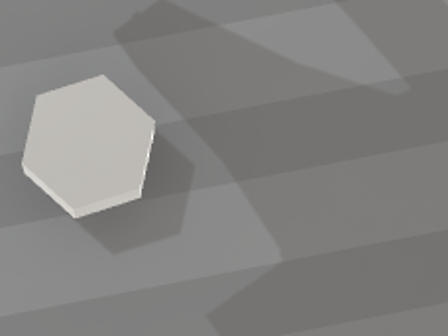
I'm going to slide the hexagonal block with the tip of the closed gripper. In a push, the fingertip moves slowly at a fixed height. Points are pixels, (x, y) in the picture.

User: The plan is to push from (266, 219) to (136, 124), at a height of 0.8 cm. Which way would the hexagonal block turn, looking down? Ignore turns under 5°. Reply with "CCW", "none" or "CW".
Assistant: CCW
